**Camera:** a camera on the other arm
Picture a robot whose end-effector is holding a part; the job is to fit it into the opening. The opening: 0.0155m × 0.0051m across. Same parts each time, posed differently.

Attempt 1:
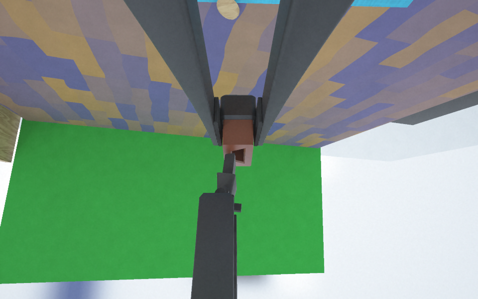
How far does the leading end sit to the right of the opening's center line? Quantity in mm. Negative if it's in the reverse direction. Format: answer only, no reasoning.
-3.2
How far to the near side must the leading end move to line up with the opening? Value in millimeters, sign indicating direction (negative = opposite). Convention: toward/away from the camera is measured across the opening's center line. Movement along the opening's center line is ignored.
0.3
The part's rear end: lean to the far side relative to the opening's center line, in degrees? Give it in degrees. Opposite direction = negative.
1

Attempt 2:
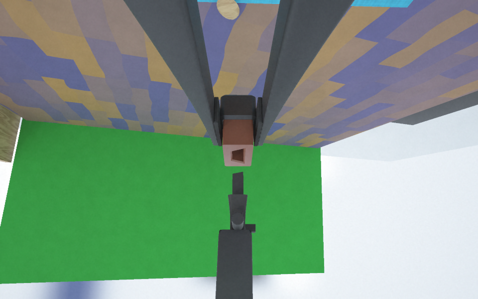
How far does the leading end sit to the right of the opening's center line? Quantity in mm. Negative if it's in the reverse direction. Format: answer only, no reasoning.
0.0
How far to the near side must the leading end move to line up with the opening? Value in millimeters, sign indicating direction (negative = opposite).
-0.2
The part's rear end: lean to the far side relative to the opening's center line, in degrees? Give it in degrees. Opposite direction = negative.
0

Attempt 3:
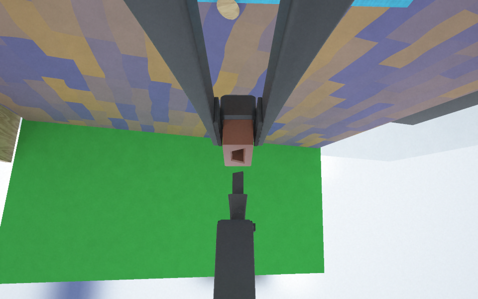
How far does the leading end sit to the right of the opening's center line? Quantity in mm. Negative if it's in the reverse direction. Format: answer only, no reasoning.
0.0
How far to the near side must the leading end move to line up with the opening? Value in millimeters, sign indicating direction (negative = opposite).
0.0
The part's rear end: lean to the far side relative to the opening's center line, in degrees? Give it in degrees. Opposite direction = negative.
0

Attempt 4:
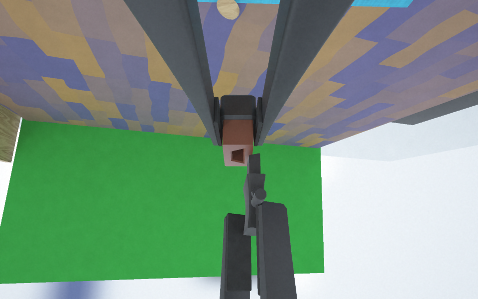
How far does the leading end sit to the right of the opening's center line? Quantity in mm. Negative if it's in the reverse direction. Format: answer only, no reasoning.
6.6
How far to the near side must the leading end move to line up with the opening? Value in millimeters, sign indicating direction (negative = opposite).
0.3
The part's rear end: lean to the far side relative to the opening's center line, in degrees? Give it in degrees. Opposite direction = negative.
0

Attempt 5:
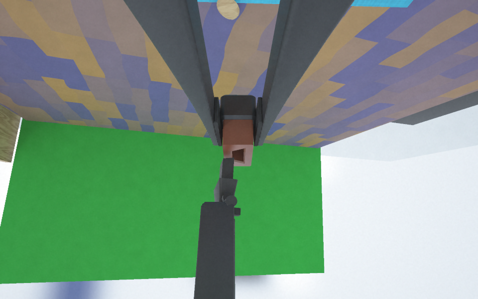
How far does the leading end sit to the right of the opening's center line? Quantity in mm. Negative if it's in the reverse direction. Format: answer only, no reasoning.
-5.0
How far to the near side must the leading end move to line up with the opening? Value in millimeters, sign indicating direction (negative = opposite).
0.9
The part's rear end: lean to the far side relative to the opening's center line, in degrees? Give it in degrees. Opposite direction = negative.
2

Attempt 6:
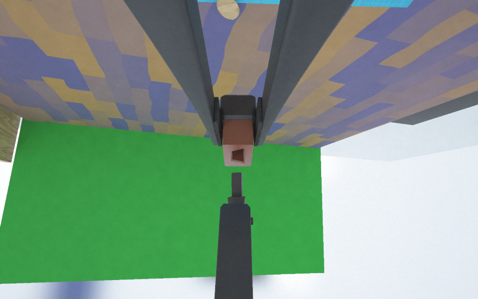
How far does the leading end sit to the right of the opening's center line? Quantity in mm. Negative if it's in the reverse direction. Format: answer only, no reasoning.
-0.3
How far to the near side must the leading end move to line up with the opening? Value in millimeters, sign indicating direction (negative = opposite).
7.0
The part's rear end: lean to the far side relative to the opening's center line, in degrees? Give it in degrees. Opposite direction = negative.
16

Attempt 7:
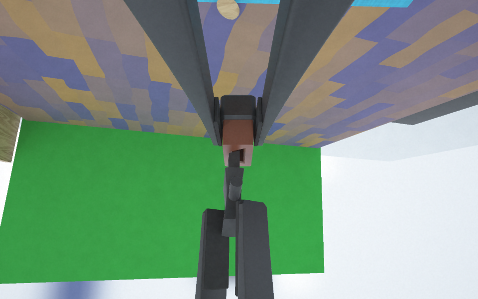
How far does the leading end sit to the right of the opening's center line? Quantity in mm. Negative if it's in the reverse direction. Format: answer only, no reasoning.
-2.1
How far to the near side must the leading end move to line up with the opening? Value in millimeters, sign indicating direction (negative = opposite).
-0.1
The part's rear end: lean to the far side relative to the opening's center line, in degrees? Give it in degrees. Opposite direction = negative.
-8

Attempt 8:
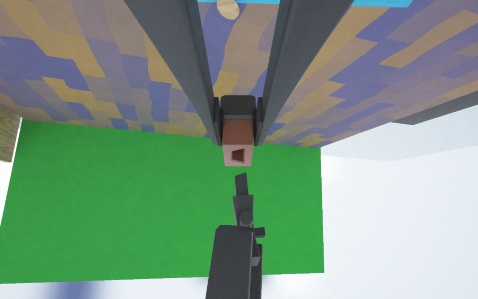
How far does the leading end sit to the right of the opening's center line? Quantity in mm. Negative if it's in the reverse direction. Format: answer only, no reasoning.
1.1
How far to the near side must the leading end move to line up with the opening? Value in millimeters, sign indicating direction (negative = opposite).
-6.3
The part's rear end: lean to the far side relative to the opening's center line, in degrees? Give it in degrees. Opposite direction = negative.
-6
